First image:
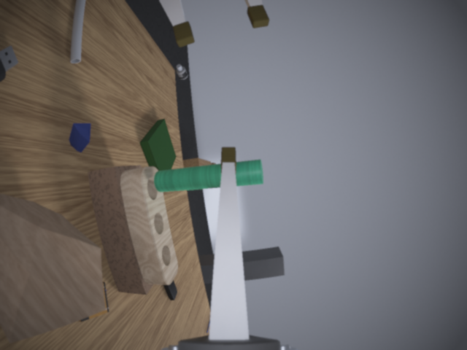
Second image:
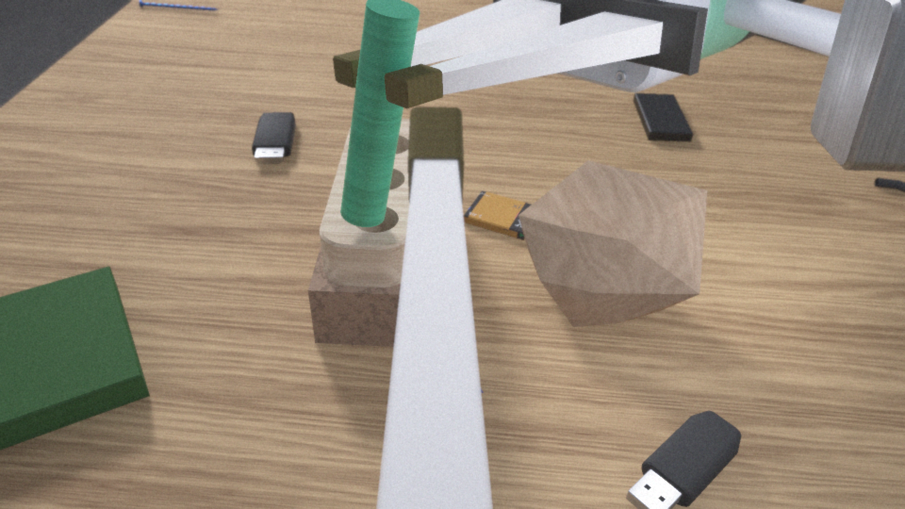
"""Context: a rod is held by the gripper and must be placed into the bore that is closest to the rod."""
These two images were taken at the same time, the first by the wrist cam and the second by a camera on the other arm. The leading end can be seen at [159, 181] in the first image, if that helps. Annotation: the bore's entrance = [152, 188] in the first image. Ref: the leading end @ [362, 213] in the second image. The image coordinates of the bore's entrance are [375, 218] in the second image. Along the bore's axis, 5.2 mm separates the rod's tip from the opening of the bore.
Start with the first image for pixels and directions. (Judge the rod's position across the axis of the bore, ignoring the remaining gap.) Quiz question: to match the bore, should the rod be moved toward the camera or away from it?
Toward it
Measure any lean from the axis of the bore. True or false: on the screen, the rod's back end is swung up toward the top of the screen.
False
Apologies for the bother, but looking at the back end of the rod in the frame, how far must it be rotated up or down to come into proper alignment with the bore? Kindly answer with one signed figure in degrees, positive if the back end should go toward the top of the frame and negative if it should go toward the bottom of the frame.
+2°
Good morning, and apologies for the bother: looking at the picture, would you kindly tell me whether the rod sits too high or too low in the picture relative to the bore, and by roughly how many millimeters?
Too high, by 5 mm
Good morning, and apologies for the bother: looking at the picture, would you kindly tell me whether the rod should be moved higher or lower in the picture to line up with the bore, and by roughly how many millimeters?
Lower, by 5 mm
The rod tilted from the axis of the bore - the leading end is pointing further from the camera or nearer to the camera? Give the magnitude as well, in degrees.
Further, 9°
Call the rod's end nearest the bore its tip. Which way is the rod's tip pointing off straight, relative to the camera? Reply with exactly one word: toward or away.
away
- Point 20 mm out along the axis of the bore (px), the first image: [177, 185]
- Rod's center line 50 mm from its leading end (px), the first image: [224, 175]
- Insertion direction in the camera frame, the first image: [-0.99, 0.14, 0.05]
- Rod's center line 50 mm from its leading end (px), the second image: [381, 84]
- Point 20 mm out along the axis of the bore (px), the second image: [373, 172]
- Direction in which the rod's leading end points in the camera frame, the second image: [-0.20, 0.77, 0.61]
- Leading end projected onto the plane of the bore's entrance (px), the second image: [363, 225]
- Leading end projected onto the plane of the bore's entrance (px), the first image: [153, 182]
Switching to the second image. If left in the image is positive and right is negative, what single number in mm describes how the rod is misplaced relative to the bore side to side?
+5 mm
